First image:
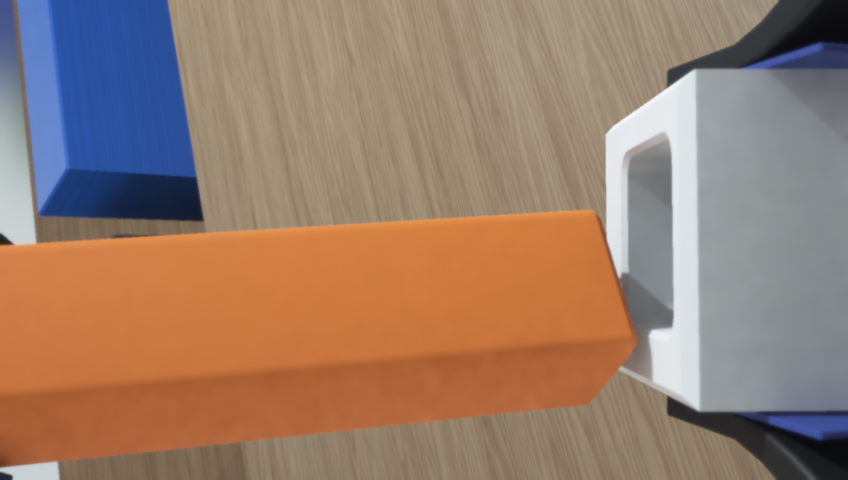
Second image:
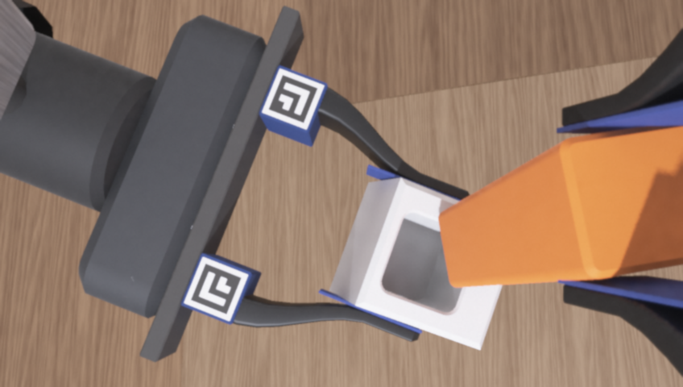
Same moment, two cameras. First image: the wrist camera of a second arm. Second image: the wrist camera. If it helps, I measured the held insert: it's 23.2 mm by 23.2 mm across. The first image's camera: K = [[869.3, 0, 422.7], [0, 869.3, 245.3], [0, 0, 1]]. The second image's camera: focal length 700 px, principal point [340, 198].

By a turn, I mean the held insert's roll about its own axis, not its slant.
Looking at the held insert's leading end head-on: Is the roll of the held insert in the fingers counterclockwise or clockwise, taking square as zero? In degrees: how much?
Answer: 8.7 degrees clockwise
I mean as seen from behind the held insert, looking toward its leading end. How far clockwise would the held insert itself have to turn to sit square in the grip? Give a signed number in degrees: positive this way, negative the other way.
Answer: 8.7
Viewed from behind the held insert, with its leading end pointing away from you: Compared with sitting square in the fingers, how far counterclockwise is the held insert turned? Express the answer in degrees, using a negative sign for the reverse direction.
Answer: 8.7
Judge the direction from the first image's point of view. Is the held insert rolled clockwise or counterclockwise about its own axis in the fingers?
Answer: counterclockwise
